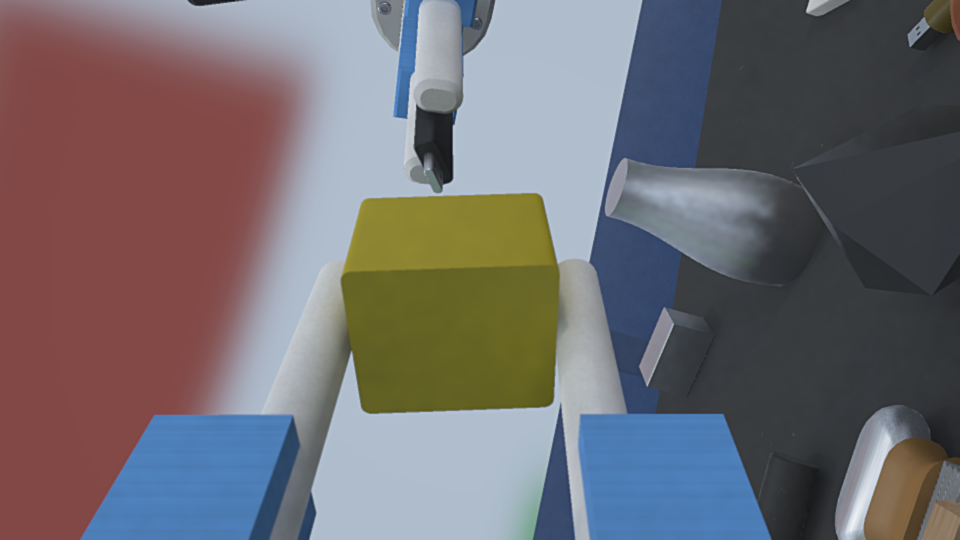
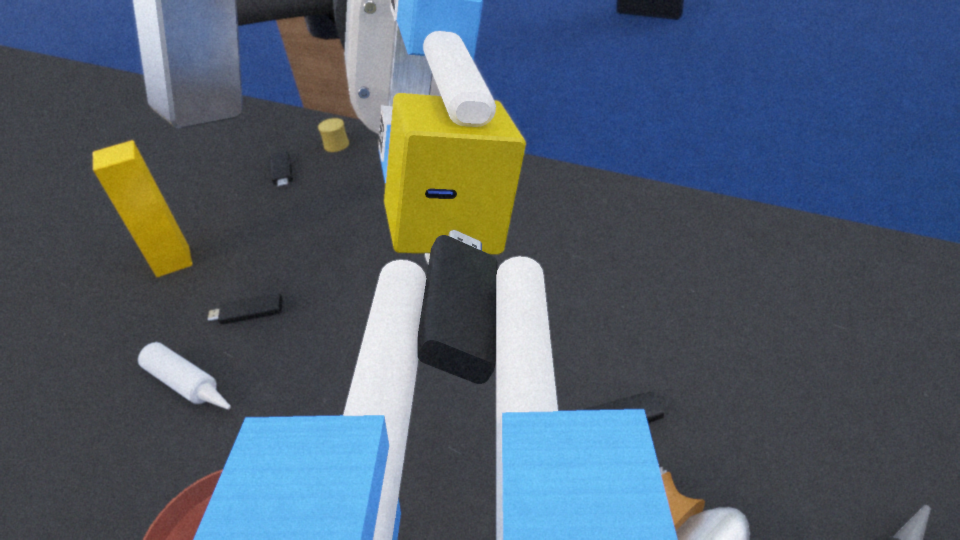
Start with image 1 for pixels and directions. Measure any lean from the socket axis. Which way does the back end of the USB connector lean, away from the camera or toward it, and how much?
Toward the camera, 13 degrees.
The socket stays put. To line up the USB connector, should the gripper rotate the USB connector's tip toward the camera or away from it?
Rotate the tip 13° toward the camera.
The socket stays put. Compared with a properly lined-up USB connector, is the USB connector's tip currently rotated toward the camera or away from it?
The tip is rotated 13° away from the camera.
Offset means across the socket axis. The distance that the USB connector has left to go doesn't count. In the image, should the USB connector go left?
No
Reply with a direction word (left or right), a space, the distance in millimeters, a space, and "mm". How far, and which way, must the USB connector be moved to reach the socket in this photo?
right 4 mm
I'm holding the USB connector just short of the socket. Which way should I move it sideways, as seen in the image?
Right.
